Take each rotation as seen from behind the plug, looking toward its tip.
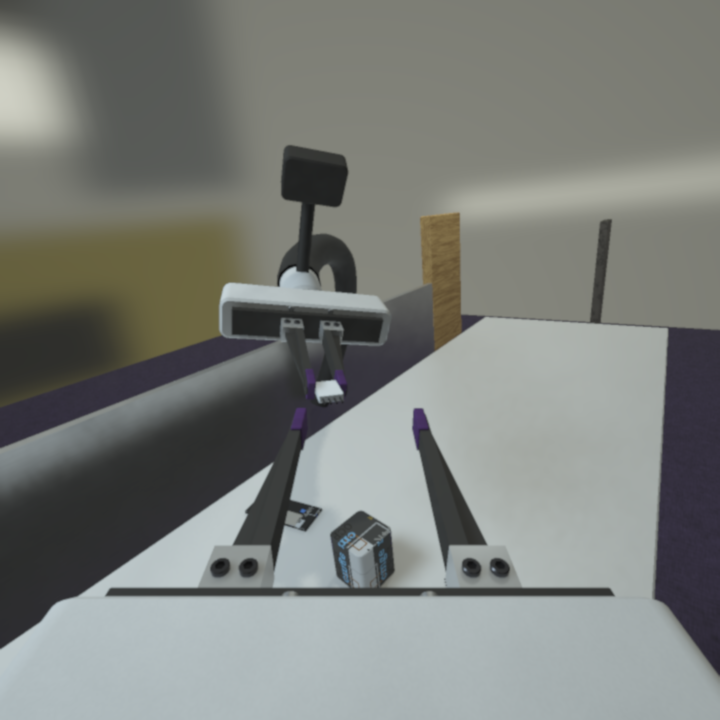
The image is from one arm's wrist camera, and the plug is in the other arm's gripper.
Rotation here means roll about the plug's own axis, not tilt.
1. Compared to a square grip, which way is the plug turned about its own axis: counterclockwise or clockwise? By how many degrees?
Clockwise, 8°
